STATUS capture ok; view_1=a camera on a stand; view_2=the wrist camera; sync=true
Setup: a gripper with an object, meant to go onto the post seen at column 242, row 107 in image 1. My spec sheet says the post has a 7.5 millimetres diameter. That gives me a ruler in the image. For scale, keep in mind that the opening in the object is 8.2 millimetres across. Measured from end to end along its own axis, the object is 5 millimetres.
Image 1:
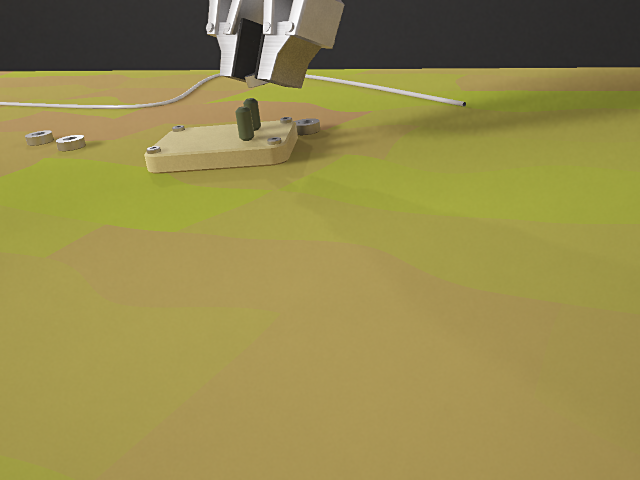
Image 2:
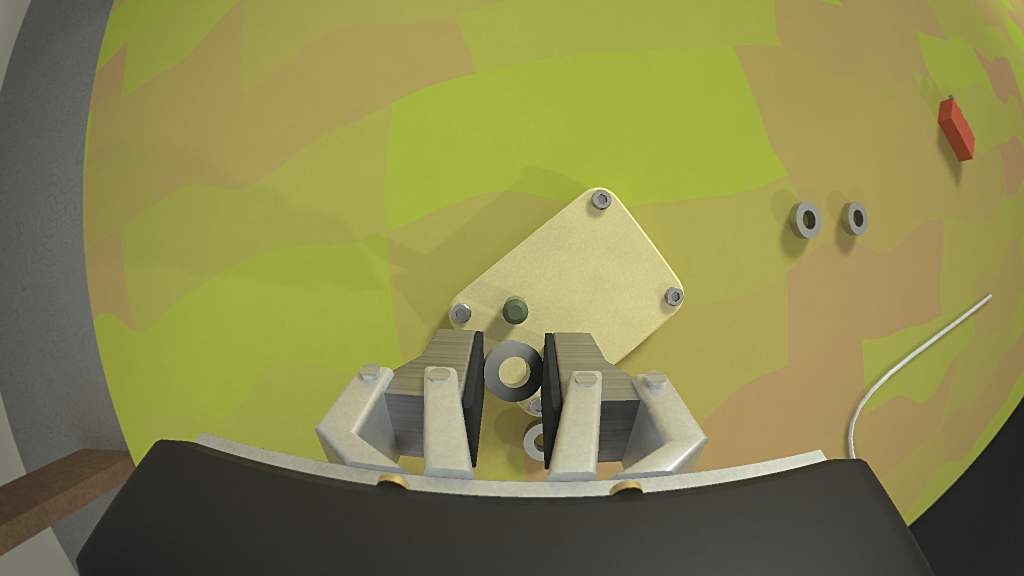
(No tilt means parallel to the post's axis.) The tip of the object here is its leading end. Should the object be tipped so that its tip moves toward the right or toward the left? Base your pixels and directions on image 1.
Its tip should move toward the left.
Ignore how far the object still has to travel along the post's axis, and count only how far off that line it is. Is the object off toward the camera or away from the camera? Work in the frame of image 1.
away from the camera
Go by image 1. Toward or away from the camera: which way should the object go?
Toward the camera
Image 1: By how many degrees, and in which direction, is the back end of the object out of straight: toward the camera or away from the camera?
4°, away from the camera
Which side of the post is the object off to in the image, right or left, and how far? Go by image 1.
Right, 11.7 mm
